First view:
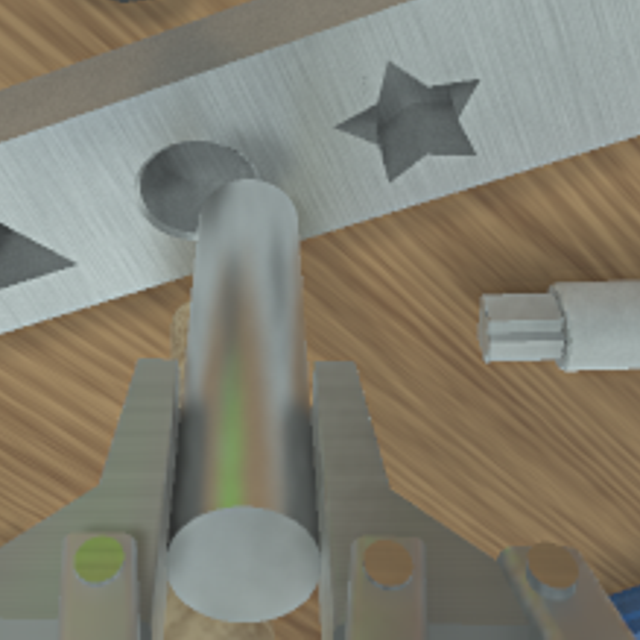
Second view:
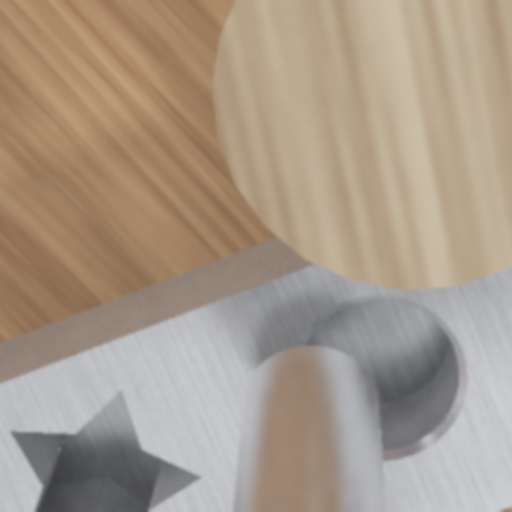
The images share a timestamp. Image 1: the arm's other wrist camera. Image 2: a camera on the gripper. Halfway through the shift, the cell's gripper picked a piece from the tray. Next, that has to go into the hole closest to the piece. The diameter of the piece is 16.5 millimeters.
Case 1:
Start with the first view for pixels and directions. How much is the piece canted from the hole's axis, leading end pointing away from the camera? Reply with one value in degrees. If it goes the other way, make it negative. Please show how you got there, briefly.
If it were straight, the piece would be seen about 44° from end-on
It's seen about 35° from end-on
Its back end leans 44 - 35 = 9° towards the camera, so its leading end points away from the camera
So: 9
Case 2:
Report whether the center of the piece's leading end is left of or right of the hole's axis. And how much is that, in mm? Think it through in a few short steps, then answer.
Leading end at [248, 222], hole at [198, 192]
Gap along the axis ≈ 7.4 mm
Pushed straight in, it lands at [248, 191]
Its miss has a component of 49.4 px right
Scale that way ≈ 5.8 px/mm
Offset = 49.4 / 5.8 = 8.5 mm
So: 8.5 mm right
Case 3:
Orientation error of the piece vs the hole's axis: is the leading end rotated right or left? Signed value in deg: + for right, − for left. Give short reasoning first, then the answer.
Leading end at [248, 222]
50 mm back along its center line: [244, 485]
If it were straight, that would be at [251, 529]
The difference has a component of 8.4 px left
At about 8.58 px/mm, that's 8.4 / 8.58 = 1.0 mm
Its back end leans asin(1.0 / 50) = 1° that way, so its leading end points right
So: 1
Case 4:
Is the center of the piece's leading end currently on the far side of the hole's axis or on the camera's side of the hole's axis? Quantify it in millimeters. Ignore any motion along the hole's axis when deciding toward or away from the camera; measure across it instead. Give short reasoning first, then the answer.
The first view: leading end at [248, 222], hole at [198, 192]
The second view: leading end at [310, 405], hole at [379, 379]
Let g be the gap along the axis, d the offset away from the first view's camera, and s the offset to the right in the first view
s ≈ 8.5 mm
In the first view it looks 4.5 mm out along the axis: 0.67 g + 0.74 d - 0.03 s = 4.5
In the second view it looks 2.5 mm out along the axis: 0.42 g - 0.9 d - 0.1 s = 2.5
Solving: g = 7.4 mm, d = -0.3 mm
So: 0.3 mm to the camera's side
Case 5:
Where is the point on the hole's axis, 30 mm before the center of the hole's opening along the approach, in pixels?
[190, 336]
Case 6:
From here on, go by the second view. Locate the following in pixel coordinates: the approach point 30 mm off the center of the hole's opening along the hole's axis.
[388, 504]
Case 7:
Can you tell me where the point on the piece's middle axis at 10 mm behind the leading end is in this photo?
[310, 456]
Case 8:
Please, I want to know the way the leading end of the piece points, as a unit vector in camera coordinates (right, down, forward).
[0.00, -0.31, 0.95]
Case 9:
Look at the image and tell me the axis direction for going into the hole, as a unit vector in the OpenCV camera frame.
[0.02, -0.17, 0.99]
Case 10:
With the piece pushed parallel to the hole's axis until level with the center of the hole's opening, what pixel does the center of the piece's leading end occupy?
[312, 378]
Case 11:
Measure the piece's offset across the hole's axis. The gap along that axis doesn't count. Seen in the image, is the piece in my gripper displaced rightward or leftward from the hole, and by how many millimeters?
Leftward, 8.5 mm
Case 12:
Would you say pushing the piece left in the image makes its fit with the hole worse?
Yes
